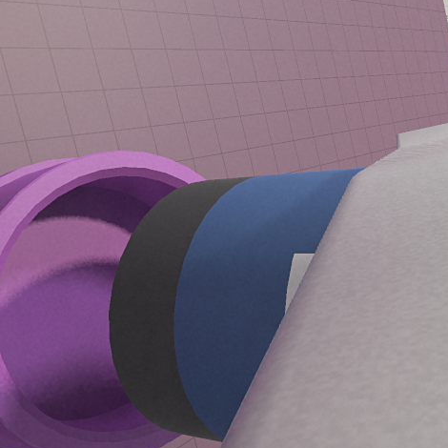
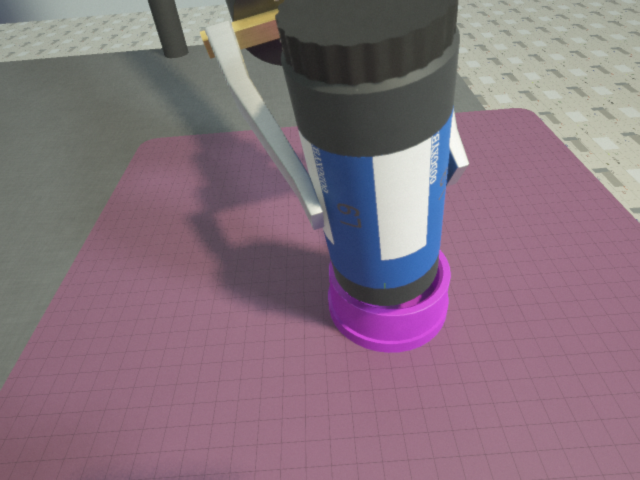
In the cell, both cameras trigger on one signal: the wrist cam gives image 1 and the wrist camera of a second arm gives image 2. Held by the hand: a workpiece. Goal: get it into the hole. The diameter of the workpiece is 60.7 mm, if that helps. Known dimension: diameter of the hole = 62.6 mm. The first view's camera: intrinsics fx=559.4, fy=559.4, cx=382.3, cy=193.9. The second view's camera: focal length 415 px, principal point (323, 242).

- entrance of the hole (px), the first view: (141, 298)
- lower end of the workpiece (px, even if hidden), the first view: (210, 301)
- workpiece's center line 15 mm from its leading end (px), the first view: (258, 304)
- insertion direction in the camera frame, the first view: [-0.80, 0.12, 0.59]
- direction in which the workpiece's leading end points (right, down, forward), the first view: [-0.89, 0.05, 0.45]
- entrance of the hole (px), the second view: (388, 267)
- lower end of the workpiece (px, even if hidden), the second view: (384, 262)
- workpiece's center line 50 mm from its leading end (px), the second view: (380, 203)
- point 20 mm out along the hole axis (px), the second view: (389, 243)
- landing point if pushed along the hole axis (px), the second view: (383, 278)
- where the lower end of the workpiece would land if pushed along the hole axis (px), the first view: (177, 302)

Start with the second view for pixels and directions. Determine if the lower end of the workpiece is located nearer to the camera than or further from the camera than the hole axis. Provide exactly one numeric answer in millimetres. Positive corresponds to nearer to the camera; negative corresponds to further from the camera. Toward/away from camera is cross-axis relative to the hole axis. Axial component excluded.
9.8

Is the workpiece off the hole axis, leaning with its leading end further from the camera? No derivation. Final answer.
yes

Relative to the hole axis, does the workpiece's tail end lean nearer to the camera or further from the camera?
nearer

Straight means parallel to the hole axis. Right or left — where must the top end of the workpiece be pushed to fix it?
It must be pushed to the right.

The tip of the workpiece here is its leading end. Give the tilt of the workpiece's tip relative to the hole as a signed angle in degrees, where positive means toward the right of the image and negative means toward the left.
+4°

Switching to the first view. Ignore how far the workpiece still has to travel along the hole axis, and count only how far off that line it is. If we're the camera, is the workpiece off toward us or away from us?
away from us
